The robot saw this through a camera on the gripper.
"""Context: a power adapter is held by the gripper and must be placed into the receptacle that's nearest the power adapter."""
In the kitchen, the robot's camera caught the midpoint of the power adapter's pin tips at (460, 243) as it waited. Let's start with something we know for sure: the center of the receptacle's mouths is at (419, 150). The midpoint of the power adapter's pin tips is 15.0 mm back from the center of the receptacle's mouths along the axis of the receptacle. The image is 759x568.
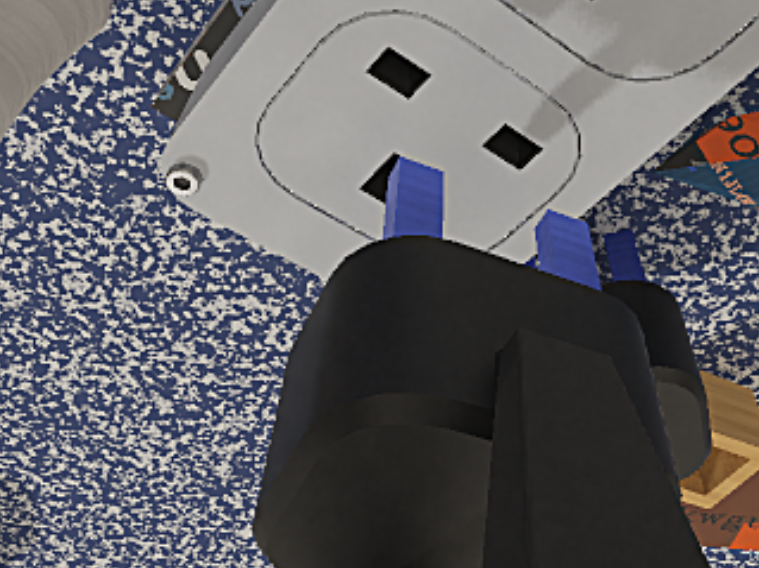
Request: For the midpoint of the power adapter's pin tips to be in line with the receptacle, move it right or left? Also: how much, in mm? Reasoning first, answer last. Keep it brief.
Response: Leading end at (460, 243), receptacle at (419, 150)
Gap along the axis ≈ 15.0 mm
Pushed straight in, it lands at (460, 174)
Its miss has a component of 41.6 px right
Scale that way ≈ 6.37 px/mm
Offset = 41.6 / 6.37 = 6.5 mm
Final answer: Left, 6.5 mm
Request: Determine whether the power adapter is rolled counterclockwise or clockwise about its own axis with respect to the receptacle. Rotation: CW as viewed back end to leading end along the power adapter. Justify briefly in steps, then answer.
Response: Across its leading end, its midline runs from (368, 212) to (548, 273)
Matched to the receptacle, that would run from (380, 197) to (534, 287)
So it's rolled about 14° counterclockwise
Final answer: Counterclockwise
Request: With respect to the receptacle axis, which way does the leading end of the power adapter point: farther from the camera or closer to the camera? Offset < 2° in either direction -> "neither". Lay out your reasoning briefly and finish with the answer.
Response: If it were straight, the power adapter would be seen about 45° from end-on
It's seen about 45° from end-on
Its back end leans 45 - 45 = 0°
Final answer: neither
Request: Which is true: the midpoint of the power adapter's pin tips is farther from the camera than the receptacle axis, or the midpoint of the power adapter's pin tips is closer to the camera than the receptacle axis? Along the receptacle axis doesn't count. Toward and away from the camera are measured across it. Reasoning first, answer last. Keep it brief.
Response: Leading end at (460, 243), receptacle at (419, 150)
Gap along the axis ≈ 15.0 mm
Pushed straight in, it lands at (460, 174)
Its miss has a component of 23.7 px farther from the camera
Scale that way ≈ 4.96 px/mm
Offset = 23.7 / 4.96 = 4.8 mm
Final answer: Farther
